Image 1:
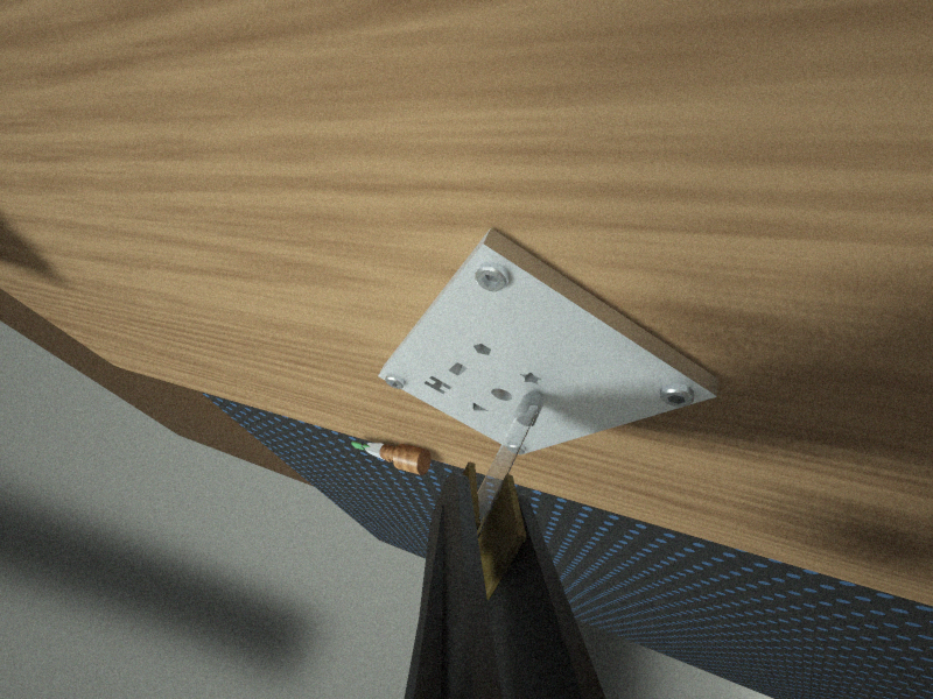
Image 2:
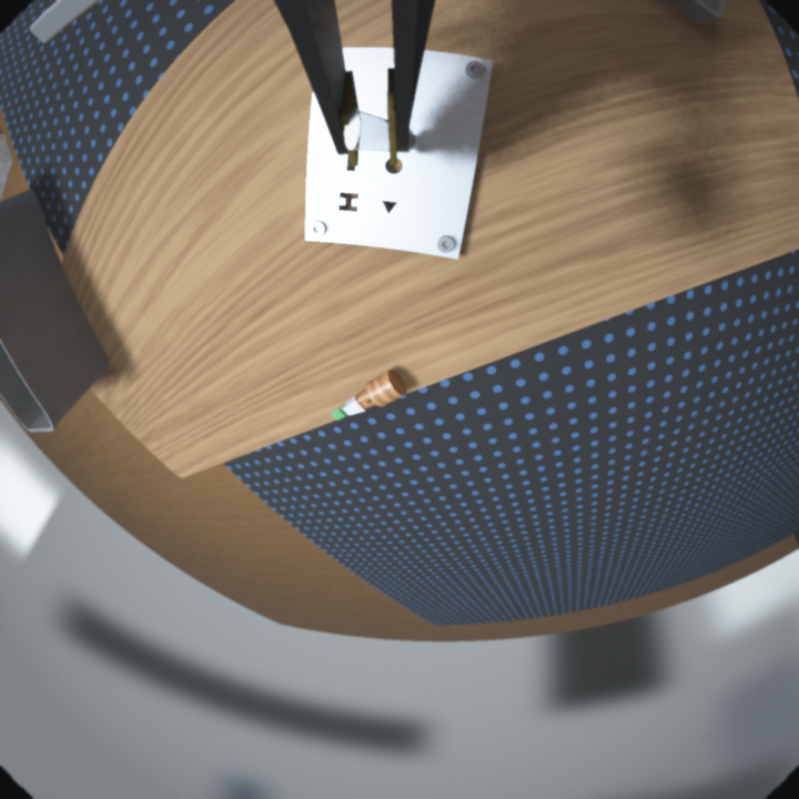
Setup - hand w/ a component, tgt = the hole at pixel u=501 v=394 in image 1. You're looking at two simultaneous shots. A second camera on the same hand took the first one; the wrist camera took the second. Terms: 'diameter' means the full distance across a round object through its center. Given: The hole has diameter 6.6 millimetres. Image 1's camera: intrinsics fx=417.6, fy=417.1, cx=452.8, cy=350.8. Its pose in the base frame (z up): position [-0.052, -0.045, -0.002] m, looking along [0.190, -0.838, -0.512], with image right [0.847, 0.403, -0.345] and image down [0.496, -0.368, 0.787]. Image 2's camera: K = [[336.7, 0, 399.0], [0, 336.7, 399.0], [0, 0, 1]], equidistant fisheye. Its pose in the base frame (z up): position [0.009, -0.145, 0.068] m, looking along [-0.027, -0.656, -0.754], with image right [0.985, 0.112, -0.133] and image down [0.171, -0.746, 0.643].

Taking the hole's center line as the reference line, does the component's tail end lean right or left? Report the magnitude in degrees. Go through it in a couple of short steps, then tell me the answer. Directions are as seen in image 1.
Tip at x=535, y=395
30 mm back along its center line: x=489, y=489
If it were straight, that would be at x=505, y=498
The difference has a component of 17.7 px left
At about 4.17 px/mm, that's 17.7 / 4.17 = 4.2 mm
Its tail end leans asin(4.2 / 30) = 8° that way, so its tip points right
So: left, 8°
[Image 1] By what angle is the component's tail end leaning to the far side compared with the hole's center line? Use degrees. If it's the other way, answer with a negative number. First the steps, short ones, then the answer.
If it were straight, the component would be seen about 61° from end-on
It's seen about 58° from end-on
Its tail end leans 61 - 58 = 3° to the near side, so its tip points to the far side
So: -3
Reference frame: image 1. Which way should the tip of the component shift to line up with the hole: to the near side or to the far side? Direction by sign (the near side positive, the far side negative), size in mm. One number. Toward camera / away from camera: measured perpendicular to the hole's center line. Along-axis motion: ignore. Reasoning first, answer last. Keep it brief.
Tip at x=535, y=395, hole at x=501, y=394
Gap along the axis ≈ 0.5 mm
Pushed straight in, it lands at x=535, y=394
Its miss has a component of 10.7 px to the near side
Scale that way ≈ 1.63 px/mm
Offset = 10.7 / 1.63 = 6.6 mm
So: -6.6
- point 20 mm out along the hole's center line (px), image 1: x=481, y=455
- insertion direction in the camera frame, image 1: [0.35, -0.79, 0.51]
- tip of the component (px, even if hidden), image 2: x=412, y=142
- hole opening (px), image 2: x=393, y=165
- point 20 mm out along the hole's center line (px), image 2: x=384, y=166
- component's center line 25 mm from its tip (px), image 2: x=390, y=136
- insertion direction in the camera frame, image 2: [0.13, -0.64, 0.75]
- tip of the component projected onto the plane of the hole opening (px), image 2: x=412, y=142
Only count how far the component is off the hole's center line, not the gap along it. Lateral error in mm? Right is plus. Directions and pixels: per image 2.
6.8 mm
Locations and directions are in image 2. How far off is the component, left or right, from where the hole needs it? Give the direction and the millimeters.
6.8 mm right
